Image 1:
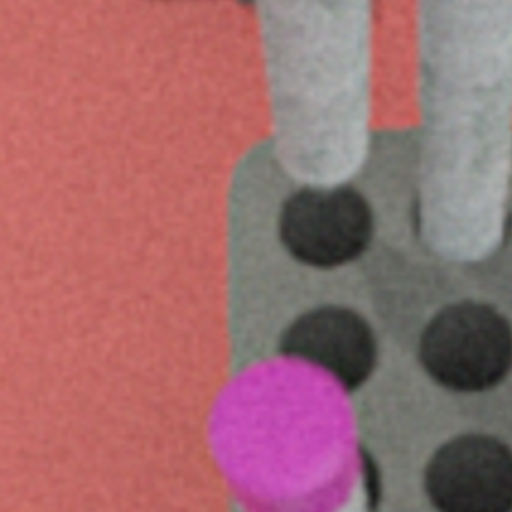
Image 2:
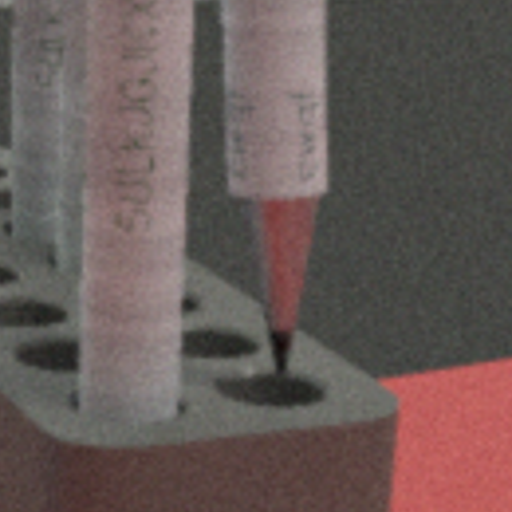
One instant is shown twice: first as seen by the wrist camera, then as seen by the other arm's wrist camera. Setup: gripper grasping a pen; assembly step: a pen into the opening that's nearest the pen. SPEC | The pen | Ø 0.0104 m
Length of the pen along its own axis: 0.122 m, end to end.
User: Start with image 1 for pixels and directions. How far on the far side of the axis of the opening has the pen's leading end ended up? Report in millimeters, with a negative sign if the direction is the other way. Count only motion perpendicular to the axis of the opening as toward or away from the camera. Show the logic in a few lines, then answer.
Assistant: Image 1: bottom at (324, 199), opening at (326, 222)
Image 2: bottom at (281, 372), opening at (272, 387)
Let g be the gap along the axis, d the offset away from image 1's camera, and s the offset to the right in image 1
s ≈ 0.2 mm
In image 1 it looks 2.8 mm out along the axis: 0.41 g + 0.91 d = 2.8
In image 2 it looks 1.7 mm out along the axis: 0.95 g - 0.27 d - 0.17 s = 1.7
Solving: g = 2.4 mm, d = 2.0 mm
=> +2.0

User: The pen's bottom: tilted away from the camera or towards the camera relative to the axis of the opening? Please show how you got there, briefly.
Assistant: If it were straight, the pen would be seen about 25° from end-on
It's seen about 19° from end-on
Its back end leans 25 - 19 = 6° towards the camera, so its bottom points away from the camera
=> away
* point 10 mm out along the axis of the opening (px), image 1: (321, 188)
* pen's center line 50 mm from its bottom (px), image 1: (315, 30)
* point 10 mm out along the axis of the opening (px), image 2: (276, 298)
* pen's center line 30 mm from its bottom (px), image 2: (275, 90)
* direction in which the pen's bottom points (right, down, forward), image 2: [0.00, 0.95, 0.32]
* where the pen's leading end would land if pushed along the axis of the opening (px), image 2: (280, 393)
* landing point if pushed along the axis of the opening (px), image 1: (325, 207)

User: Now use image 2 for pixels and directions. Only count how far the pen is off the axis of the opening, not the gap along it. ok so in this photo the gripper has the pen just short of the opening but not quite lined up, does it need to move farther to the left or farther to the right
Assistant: farther to the left

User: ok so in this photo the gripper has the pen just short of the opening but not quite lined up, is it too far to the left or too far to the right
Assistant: too far to the right
